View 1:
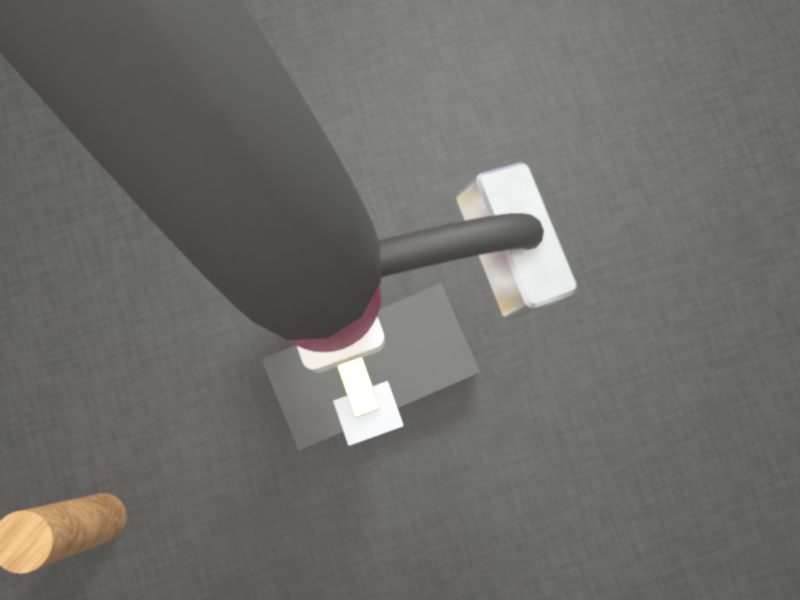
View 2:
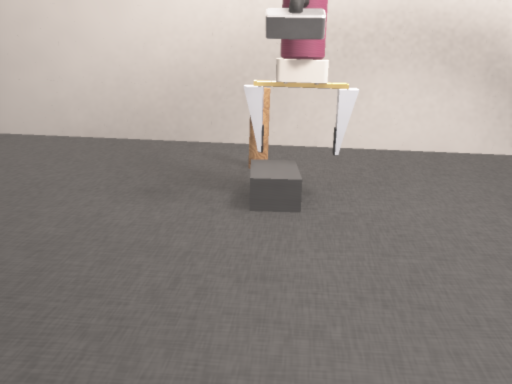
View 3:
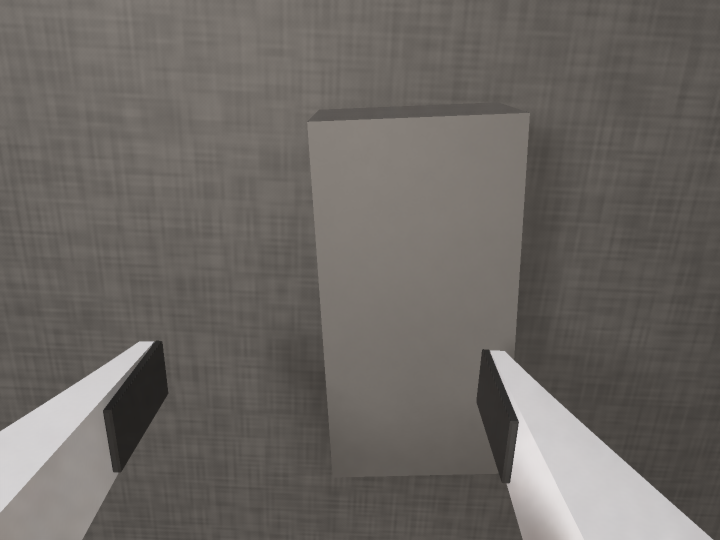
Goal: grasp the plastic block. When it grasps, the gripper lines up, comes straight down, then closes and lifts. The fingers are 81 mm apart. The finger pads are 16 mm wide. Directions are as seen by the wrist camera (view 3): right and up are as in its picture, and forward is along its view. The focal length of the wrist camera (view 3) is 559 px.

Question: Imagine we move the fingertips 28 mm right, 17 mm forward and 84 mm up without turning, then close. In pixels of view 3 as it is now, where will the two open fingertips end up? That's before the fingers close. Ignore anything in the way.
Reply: (281, 65) and (561, 72)

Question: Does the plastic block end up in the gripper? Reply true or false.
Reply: false

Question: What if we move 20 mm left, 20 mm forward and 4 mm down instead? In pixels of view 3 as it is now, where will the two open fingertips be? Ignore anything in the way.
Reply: (121, 367) and (395, 375)

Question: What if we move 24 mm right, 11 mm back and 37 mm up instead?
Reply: (248, 219) and (586, 227)

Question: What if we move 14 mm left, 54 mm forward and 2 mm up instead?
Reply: (179, 335) and (407, 341)

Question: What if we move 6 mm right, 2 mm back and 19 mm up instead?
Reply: (184, 293) and (502, 301)

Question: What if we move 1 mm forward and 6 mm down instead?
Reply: (167, 389) and (478, 397)
